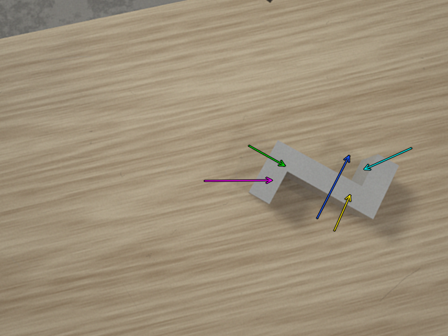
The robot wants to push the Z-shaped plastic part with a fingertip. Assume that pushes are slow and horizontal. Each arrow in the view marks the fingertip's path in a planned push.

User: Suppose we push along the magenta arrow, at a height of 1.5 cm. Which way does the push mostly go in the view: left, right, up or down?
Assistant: right

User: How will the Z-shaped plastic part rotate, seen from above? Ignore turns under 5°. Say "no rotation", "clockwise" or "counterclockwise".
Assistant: no rotation
